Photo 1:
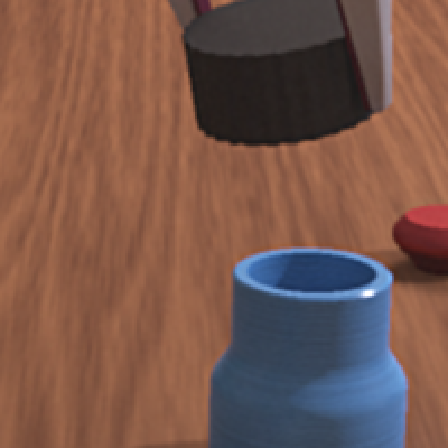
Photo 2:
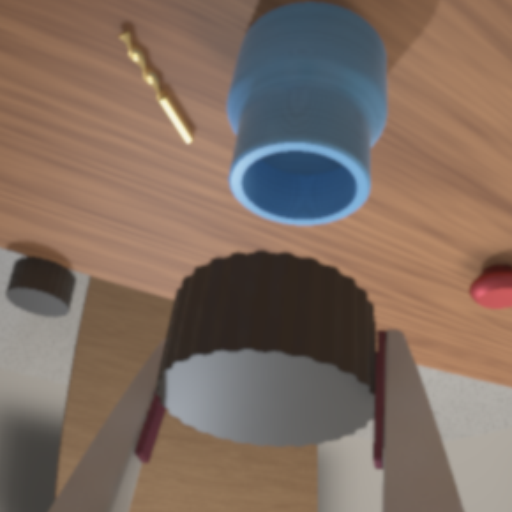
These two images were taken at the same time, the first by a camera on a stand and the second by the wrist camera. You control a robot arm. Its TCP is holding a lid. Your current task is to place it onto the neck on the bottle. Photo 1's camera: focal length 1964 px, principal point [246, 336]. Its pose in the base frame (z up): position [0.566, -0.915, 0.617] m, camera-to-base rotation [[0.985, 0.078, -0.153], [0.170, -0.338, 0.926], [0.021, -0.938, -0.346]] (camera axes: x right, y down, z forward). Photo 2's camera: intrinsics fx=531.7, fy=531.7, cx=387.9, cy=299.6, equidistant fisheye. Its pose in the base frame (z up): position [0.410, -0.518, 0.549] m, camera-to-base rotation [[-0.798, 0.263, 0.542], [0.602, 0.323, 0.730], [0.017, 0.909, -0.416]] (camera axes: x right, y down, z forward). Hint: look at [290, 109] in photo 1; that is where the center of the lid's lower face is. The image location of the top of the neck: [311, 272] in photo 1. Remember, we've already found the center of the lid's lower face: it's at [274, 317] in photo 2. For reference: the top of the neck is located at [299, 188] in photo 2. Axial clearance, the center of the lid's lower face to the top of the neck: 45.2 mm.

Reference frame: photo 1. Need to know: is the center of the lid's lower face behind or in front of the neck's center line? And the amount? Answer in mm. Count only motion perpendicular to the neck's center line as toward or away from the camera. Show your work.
Photo 1: leading end at [290, 109], neck at [311, 272]
Photo 2: leading end at [274, 317], neck at [299, 188]
Let g be the gap along the axis, d the offset away from photo 1's camera, and s the offset to the right in photo 1
s ≈ -6.8 mm
In photo 1 it looks 40.1 mm out along the axis: 0.95 g + 0.31 d = 40.1
In photo 2 it looks -3.5 mm across the axis (right is positive): 0.83 d - 0.56 s = -3.5
Solving: g = 45.1 mm, d = -8.8 mm
Final answer: in front, 8.8 mm

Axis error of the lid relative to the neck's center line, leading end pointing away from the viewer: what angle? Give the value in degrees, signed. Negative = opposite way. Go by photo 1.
7

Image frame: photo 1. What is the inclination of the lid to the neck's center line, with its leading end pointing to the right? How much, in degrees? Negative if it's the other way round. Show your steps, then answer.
Leading end at [290, 109]
20 mm back along its center line: [279, 32]
If it were straight, that would be at [292, 29]
The difference has a component of 12.9 px to the left
At about 4.11 px/mm, that's 12.9 / 4.11 = 3.1 mm
Its rear end leans asin(3.1 / 20) = 9° that way, so its leading end points to the right
Final answer: 9

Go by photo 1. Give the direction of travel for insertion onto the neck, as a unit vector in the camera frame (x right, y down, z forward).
[-0.02, 0.94, 0.35]

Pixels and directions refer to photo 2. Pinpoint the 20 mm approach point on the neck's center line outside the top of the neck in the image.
[294, 247]

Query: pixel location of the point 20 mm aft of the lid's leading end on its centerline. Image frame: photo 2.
[267, 395]

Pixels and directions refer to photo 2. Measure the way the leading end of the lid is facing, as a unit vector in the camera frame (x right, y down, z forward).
[-0.04, -0.81, 0.59]

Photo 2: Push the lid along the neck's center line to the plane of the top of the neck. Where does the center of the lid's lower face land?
[288, 164]

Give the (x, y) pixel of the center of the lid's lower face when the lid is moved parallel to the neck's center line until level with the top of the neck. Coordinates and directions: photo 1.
[285, 282]
